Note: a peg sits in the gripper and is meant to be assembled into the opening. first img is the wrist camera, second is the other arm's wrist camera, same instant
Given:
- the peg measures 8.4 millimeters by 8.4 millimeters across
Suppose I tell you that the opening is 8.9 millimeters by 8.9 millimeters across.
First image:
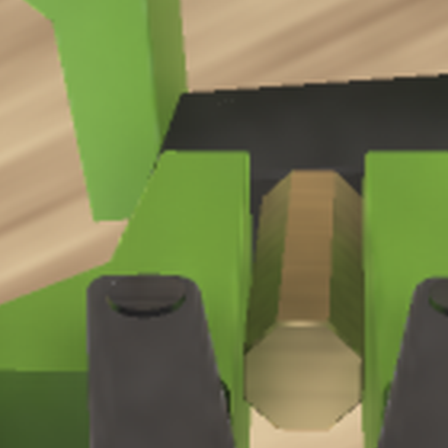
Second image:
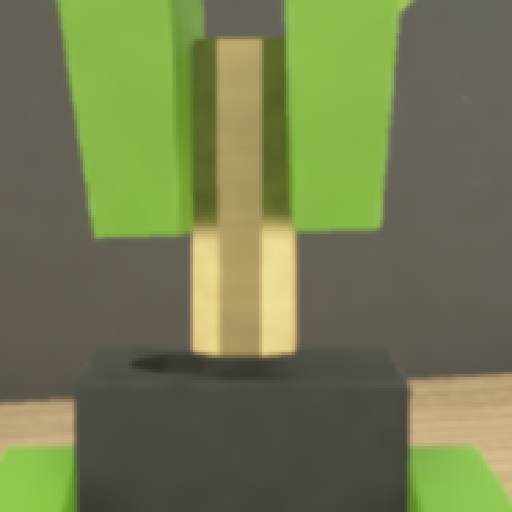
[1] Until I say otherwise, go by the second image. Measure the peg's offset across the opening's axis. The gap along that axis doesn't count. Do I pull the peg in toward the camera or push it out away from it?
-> Push it out away from the camera, 4.9 mm.
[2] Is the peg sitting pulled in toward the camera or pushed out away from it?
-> Pulled in toward the camera, 4.9 mm.
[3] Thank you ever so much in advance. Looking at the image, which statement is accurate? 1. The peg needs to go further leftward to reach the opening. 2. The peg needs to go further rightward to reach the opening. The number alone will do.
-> 1
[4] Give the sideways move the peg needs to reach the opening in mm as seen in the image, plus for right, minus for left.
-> -5.5 mm
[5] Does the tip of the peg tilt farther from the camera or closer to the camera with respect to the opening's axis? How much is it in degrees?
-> 3 degrees closer
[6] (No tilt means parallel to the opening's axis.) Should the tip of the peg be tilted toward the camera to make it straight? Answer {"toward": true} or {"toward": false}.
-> {"toward": false}
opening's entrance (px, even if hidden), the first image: (384, 255)
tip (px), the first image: (313, 216)
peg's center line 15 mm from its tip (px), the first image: (307, 302)
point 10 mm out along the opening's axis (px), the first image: (385, 306)
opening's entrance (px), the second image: (181, 363)
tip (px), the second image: (244, 351)
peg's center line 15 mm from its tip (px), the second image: (244, 173)
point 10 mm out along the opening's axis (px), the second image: (180, 250)
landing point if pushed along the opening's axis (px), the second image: (244, 373)
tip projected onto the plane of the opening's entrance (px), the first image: (314, 208)
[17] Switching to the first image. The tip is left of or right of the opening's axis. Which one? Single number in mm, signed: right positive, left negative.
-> -6.1
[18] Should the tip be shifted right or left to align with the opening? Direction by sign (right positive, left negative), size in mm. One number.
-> 6.1
